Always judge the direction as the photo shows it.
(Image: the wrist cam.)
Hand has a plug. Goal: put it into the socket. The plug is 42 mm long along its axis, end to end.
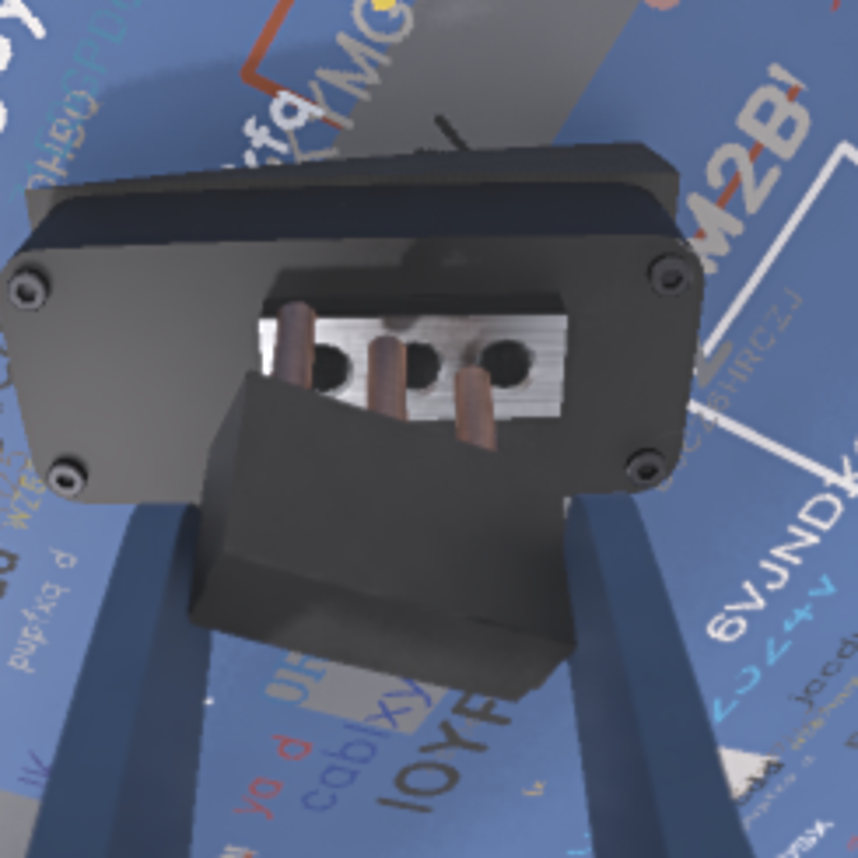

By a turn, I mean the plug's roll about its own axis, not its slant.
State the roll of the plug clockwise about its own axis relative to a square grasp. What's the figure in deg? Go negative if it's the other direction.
26

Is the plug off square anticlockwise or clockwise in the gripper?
clockwise
